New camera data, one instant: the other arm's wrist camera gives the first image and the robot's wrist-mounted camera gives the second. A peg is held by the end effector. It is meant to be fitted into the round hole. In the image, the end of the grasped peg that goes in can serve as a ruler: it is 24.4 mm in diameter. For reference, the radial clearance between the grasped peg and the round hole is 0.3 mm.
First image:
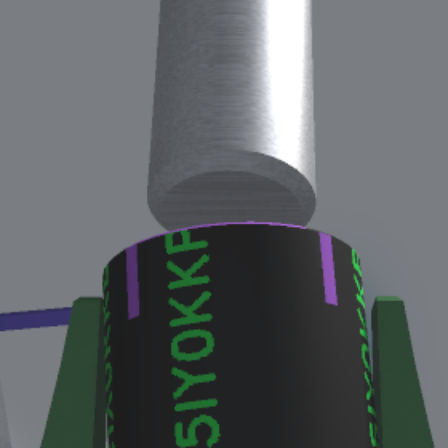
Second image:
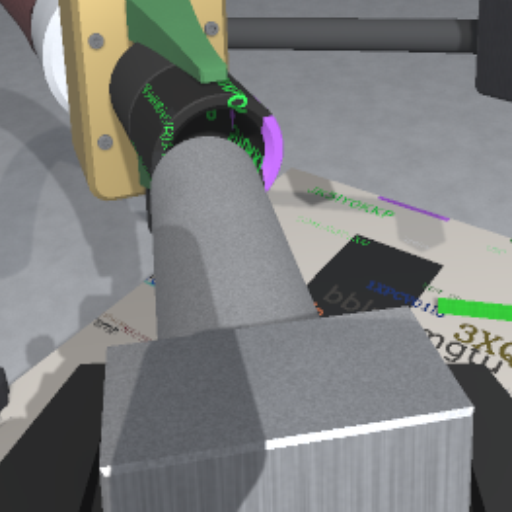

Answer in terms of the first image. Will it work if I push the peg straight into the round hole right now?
Not yet. Swing the peg's rear end 4 deg left and 11 deg to the near side, pivoting on its tip. Shift the peg 7 mm to the near side. Then slide it straight in.
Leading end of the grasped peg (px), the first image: (231, 215)
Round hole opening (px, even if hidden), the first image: (232, 273)
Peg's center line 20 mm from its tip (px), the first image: (234, 106)
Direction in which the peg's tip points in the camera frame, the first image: [0.01, 0.90, -0.43]
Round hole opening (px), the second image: (220, 159)
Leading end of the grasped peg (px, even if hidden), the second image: (204, 184)
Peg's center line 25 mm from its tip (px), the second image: (216, 235)
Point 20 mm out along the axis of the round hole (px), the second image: (248, 196)
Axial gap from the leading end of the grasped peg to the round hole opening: 12 mm
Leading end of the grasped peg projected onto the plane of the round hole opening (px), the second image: (190, 163)
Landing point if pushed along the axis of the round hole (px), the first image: (237, 291)

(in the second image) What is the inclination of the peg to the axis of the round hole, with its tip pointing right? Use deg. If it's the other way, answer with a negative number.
11

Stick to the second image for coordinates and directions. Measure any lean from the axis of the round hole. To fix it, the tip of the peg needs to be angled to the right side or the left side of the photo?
It needs to be angled to the left side.
